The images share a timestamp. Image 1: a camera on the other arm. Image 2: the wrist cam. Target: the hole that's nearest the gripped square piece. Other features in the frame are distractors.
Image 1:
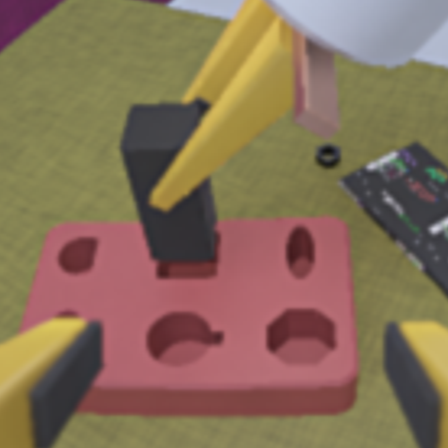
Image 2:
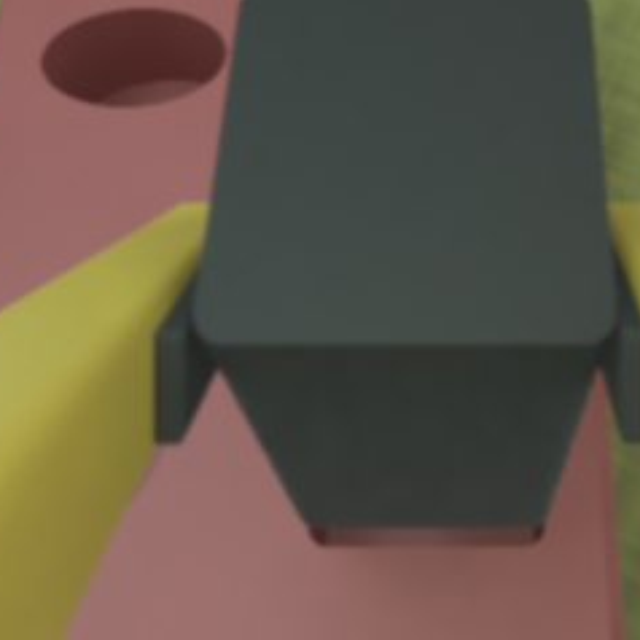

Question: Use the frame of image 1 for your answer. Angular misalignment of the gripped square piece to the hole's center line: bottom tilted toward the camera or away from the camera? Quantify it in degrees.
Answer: Toward, 0.3°
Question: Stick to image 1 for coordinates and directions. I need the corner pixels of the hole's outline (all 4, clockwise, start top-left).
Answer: (161,232), (221,230), (217,278), (154,278)
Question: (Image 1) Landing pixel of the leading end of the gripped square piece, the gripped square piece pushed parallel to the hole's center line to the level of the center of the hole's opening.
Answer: (188,254)
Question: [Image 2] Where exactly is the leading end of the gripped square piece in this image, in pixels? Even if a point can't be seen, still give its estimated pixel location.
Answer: (426,391)
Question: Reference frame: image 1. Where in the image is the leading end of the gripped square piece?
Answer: (184,236)
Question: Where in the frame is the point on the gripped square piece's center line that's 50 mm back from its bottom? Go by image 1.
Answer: (164,151)
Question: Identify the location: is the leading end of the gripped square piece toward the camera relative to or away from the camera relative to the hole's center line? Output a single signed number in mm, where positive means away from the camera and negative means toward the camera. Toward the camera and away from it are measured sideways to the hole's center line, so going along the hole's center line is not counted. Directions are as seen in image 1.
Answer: -0.1
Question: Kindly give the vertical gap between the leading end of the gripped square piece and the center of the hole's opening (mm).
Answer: 11.9 mm
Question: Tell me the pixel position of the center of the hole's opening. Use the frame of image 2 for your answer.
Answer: (428,416)
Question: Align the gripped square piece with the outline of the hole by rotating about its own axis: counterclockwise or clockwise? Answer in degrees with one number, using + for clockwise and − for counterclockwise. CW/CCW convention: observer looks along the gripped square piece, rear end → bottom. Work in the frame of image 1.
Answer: 0.0
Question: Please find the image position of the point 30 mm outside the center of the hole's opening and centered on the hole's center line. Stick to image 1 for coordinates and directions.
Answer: (178,208)
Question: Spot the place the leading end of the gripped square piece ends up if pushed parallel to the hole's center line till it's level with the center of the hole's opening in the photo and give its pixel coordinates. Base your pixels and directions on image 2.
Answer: (428,417)
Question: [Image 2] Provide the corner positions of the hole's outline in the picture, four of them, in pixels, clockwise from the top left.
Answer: (324,302), (537,301), (546,546), (305,547)
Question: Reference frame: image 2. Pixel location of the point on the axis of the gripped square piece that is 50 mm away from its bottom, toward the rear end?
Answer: (415,217)
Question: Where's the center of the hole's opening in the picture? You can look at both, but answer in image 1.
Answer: (188,254)
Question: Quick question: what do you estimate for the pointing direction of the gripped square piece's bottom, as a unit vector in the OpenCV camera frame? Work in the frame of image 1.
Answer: [0.07, 0.78, 0.62]
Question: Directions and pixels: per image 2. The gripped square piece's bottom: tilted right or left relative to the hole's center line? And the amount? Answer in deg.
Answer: Left, 0.2°
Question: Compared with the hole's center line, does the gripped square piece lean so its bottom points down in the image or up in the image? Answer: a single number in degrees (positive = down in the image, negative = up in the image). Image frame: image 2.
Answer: +0.6
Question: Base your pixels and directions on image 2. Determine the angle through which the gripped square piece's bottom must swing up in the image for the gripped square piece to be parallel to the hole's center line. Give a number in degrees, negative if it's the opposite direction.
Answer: +0.6
